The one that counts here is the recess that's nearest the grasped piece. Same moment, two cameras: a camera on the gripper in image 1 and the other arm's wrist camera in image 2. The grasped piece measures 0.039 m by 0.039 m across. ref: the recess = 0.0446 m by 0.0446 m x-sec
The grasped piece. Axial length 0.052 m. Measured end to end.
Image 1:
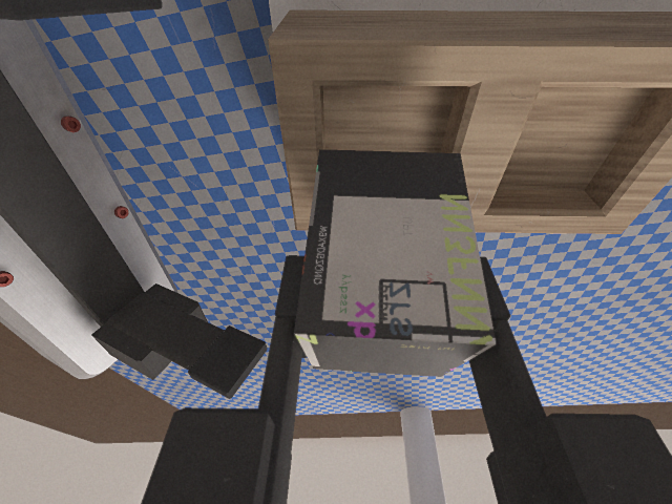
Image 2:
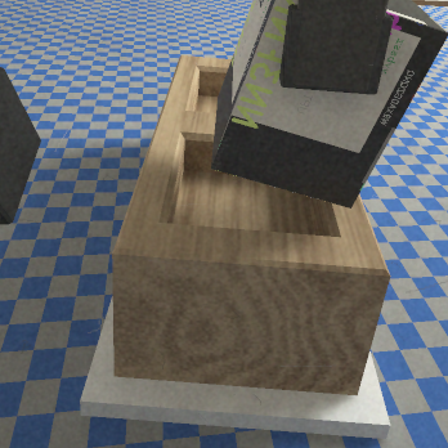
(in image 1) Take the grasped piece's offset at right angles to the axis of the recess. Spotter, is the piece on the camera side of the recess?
No
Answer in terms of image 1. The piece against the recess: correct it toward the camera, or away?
toward the camera
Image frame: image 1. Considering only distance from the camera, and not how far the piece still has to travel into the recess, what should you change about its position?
Move it closer to the camera
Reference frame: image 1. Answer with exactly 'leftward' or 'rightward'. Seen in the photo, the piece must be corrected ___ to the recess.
rightward
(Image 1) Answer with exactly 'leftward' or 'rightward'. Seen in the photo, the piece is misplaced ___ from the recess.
leftward
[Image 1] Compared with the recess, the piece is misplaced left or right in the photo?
Left
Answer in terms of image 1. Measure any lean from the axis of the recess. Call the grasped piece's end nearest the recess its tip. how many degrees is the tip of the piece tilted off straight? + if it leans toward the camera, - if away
+13°
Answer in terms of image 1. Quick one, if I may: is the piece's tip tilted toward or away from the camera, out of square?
Toward
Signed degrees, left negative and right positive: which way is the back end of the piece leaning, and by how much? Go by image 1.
-5°
